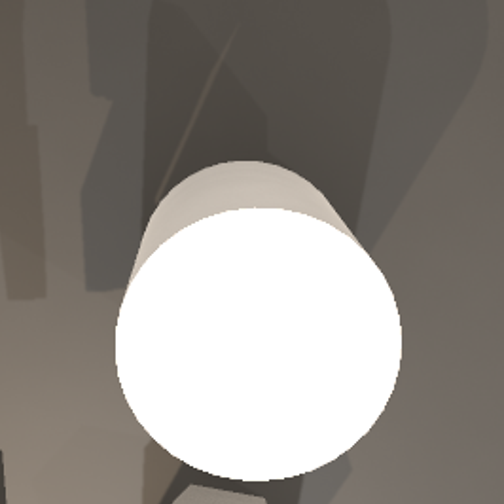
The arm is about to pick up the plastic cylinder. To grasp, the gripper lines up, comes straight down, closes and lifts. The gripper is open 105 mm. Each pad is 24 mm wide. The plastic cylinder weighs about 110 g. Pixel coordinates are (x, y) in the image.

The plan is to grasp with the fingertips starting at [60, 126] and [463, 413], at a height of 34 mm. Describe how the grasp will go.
It's held firmly, and lifts cleanly.
